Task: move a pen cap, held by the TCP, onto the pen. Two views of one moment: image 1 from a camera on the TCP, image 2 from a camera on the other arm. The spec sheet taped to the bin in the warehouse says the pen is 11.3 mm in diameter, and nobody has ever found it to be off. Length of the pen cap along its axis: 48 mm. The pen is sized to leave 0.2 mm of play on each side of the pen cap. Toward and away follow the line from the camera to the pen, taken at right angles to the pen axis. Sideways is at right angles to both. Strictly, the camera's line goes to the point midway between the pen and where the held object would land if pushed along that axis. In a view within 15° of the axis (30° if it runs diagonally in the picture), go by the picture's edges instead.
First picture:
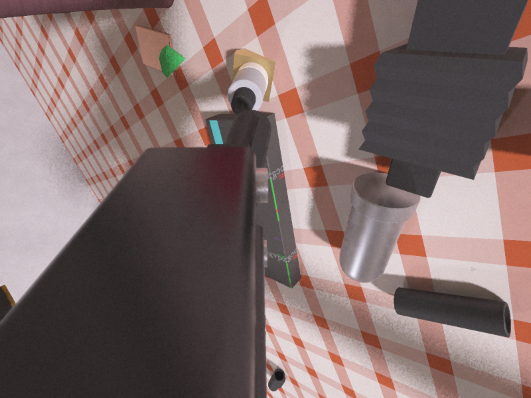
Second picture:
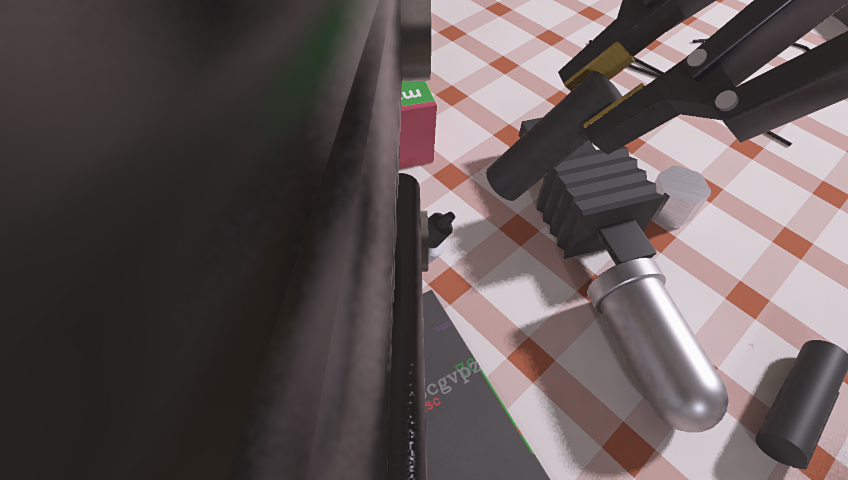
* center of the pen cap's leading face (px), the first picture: [252, 127]
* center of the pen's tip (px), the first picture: [239, 111]
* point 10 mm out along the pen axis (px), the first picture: [235, 122]
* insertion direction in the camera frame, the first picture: [0.11, -0.68, 0.72]
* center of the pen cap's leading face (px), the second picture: [501, 183]
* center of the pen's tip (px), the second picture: [451, 215]
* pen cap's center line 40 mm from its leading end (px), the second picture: [588, 108]
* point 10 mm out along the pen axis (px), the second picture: [468, 200]
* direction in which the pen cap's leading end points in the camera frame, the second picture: [-0.57, 0.51, 0.64]
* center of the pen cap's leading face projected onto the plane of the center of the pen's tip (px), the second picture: [467, 212]
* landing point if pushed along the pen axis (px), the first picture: [258, 106]
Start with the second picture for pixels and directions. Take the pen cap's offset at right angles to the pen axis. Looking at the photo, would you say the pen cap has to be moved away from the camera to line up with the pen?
No
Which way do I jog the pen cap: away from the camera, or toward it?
toward
